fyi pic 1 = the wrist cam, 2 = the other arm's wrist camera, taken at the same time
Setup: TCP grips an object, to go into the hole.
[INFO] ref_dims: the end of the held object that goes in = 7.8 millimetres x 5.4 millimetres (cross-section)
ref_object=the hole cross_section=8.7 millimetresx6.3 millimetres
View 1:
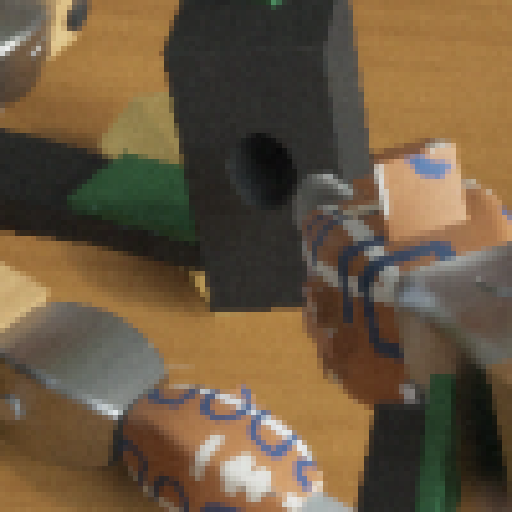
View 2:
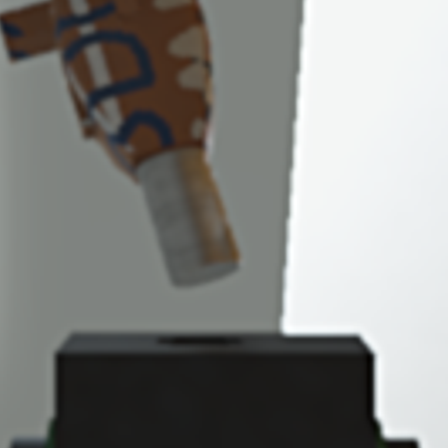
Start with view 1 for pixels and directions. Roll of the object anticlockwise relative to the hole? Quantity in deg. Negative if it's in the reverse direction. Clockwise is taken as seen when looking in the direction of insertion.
+3
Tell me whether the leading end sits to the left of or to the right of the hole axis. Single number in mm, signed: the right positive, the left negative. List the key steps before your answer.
Leading end at (322, 211), hole at (262, 172)
Gap along the axis ≈ 6.0 mm
Pushed straight in, it lands at (329, 176)
Its miss has a component of 65.6 px to the right
Scale that way ≈ 10.64 px/mm
Offset = 65.6 / 10.64 = 6.2 mm
Answer: +6.2
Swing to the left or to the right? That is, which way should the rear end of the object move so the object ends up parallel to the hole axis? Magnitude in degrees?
Left, 18 deg
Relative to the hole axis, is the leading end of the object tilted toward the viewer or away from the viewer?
Away
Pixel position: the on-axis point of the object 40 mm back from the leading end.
(469, 334)
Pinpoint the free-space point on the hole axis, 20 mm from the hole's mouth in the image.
(231, 299)
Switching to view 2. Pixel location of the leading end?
(207, 275)
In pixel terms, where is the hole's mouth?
(199, 341)
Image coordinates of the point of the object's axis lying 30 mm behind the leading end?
(127, 29)
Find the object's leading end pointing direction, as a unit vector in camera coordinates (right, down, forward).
[0.29, 0.90, -0.32]
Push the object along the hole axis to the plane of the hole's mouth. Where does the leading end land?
(207, 332)
